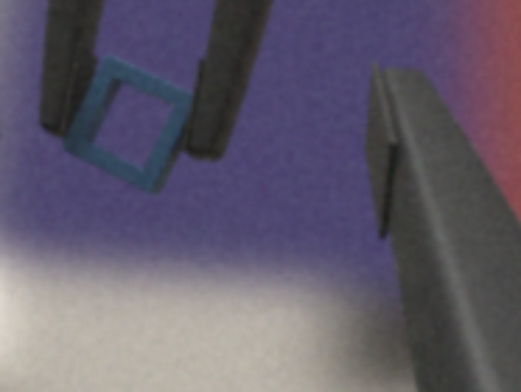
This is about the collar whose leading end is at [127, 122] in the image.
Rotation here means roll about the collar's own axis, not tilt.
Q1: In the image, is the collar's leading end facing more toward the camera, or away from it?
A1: Toward

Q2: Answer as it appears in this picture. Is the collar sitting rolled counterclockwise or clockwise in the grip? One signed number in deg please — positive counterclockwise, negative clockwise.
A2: -17

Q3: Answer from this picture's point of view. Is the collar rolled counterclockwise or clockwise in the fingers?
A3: Clockwise
